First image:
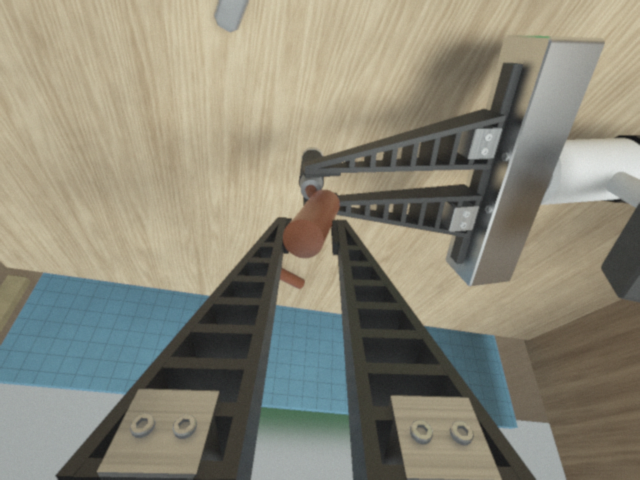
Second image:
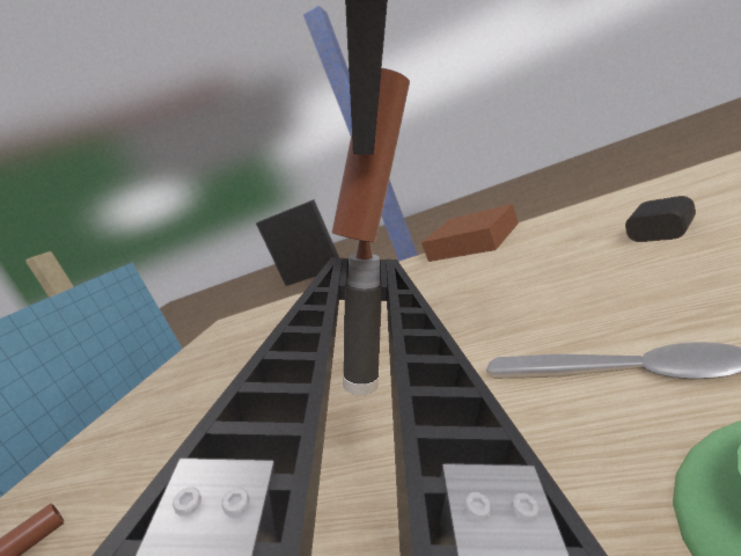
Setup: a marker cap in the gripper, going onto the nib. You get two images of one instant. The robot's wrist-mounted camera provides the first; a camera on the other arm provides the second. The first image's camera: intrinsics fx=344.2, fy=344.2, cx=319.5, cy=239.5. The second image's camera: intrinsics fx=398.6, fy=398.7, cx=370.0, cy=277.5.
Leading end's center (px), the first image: [324, 204]
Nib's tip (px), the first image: [310, 195]
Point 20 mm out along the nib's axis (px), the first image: [309, 211]
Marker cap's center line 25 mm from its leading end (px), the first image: [316, 217]
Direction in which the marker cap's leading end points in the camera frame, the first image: [0.16, -0.34, 0.92]
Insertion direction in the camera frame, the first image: [0.00, -0.52, 0.85]
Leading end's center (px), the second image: [353, 237]
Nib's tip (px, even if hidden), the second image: [364, 239]
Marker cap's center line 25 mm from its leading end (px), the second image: [367, 168]
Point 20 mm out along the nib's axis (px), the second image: [366, 186]
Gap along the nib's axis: 2.1 mm
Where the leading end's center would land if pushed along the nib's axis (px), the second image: [353, 243]
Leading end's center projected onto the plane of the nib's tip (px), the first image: [324, 202]

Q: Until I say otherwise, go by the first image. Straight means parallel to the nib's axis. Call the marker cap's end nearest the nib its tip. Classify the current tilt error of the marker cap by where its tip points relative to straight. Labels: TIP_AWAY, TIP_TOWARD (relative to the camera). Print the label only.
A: TIP_AWAY

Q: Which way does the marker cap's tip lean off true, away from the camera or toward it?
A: Away

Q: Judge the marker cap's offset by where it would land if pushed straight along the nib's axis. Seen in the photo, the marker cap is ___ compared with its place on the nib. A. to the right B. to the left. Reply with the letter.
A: A

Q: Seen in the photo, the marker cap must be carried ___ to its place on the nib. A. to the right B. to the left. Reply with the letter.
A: B

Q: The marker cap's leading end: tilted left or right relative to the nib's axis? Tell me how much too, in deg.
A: 10° right

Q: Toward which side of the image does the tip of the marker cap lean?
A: Right

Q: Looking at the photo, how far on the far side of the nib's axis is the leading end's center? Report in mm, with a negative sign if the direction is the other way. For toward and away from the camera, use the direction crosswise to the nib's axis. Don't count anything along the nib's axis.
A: 4.2

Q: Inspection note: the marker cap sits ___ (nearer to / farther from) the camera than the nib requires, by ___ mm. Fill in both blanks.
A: Farther from, 4.2 mm
